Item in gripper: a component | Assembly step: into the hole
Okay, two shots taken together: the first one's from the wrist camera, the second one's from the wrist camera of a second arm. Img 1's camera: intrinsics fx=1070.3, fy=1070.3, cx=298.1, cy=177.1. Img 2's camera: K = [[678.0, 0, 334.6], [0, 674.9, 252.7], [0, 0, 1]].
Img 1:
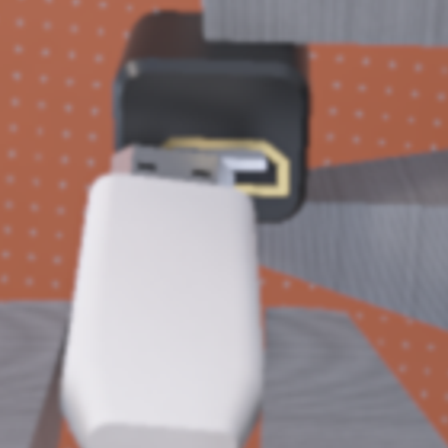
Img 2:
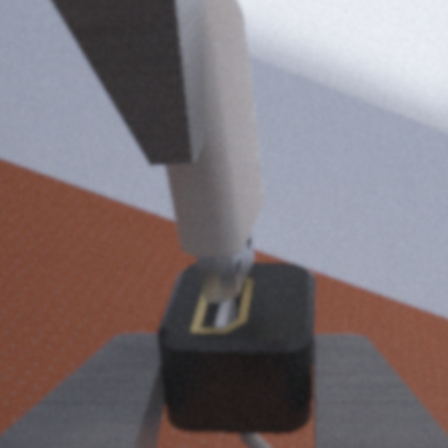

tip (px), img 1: [172, 165]
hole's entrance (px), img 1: [217, 166]
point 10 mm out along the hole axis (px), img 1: [212, 211]
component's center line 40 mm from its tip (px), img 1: [162, 423]
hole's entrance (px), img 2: [225, 299]
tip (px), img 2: [232, 276]
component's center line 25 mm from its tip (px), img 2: [209, 122]
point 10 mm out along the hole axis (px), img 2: [222, 239]
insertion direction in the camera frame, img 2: [-0.04, 0.87, 0.49]
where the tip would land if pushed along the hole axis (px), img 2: [232, 280]
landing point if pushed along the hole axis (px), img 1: [173, 162]
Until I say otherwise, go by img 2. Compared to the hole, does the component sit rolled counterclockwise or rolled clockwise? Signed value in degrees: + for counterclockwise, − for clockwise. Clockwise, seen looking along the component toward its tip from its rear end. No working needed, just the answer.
-8.9
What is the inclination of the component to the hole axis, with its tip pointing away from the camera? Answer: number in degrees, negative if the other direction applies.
3.2
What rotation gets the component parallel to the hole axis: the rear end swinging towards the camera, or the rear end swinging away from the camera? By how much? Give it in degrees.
away, 3.2°
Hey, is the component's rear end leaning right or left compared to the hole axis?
left
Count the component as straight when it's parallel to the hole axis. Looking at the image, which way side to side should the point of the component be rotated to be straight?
Left
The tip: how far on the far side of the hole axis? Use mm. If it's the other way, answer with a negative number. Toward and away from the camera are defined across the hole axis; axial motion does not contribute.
5
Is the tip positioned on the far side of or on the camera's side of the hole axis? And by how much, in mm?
far side, 5 mm
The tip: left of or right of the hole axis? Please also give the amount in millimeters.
right, 1 mm
